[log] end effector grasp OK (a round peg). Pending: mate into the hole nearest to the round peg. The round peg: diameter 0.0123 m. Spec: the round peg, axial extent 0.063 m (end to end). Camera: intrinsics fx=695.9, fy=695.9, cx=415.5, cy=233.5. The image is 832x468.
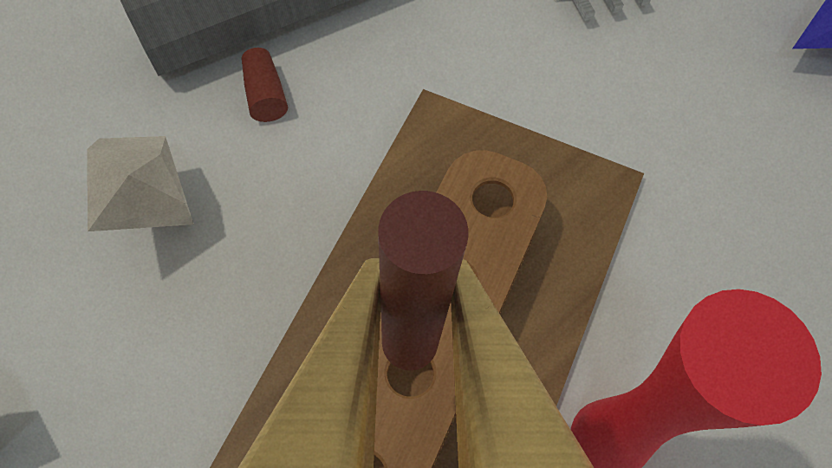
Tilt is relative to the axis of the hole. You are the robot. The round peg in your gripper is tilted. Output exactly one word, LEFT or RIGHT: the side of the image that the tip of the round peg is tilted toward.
LEFT
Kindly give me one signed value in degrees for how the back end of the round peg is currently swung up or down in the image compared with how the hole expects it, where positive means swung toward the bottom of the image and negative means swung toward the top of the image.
+2°
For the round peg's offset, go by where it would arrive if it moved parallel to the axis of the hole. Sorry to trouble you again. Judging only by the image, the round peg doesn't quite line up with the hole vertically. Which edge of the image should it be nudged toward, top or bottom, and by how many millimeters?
Top, 3.7 mm
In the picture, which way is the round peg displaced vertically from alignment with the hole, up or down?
Down
